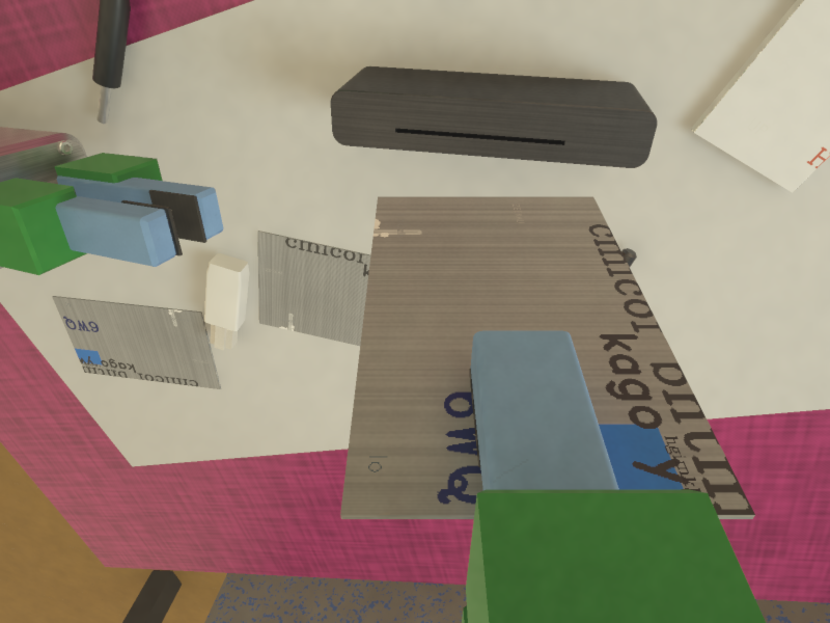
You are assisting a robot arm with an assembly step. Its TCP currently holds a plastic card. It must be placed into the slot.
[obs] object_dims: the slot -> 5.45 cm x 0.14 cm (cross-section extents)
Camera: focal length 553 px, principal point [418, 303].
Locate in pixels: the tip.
[485, 198]
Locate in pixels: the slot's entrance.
[478, 136]
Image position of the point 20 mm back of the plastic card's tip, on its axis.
[493, 241]
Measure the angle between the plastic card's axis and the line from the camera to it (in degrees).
29
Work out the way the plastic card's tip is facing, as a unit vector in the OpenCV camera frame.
[0.00, -0.63, 0.78]
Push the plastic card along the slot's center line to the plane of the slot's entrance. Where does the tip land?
[494, 139]
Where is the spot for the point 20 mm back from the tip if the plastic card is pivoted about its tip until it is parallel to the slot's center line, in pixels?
[480, 234]
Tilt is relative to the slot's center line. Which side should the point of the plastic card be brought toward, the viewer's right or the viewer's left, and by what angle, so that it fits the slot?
The viewer's right, 10°
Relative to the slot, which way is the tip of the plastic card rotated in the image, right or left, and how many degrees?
Left, 10 degrees
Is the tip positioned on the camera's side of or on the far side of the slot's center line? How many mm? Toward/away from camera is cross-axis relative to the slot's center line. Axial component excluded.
0.1 mm to the far side
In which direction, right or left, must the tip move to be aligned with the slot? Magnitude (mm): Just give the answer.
5.1 mm left
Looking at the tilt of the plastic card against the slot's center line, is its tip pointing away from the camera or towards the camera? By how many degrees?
4 degrees towards
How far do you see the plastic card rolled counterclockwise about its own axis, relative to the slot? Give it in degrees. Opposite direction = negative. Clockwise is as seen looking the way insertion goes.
1
